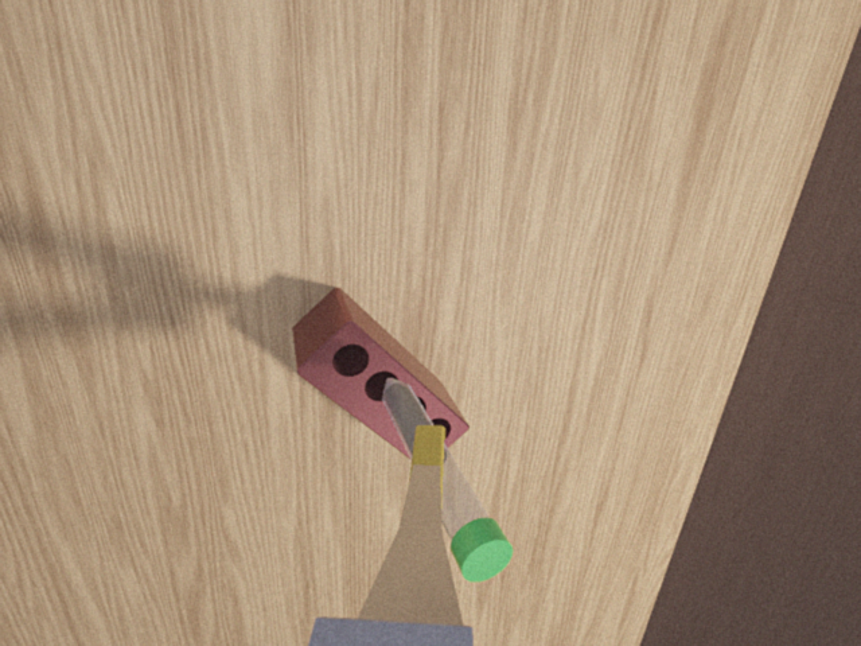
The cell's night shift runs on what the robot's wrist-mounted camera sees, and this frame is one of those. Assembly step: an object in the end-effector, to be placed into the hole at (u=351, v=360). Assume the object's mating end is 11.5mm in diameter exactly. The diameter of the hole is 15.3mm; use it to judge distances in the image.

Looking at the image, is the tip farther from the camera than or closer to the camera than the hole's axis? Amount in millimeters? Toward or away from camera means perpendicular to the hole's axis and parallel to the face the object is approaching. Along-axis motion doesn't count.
farther, 5 mm
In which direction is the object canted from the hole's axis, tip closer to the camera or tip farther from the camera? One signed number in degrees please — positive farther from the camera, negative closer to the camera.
-3
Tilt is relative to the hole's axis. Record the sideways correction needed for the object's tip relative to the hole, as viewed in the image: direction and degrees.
Right, 3°
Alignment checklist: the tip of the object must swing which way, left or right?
right
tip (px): (389, 381)
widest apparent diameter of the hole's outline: 38 px
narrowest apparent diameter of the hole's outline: 32 px
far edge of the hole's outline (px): (357, 375)
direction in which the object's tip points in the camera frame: [-0.36, -0.42, 0.84]
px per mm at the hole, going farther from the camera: 2.1
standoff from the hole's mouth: 18 mm
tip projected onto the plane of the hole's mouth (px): (380, 359)
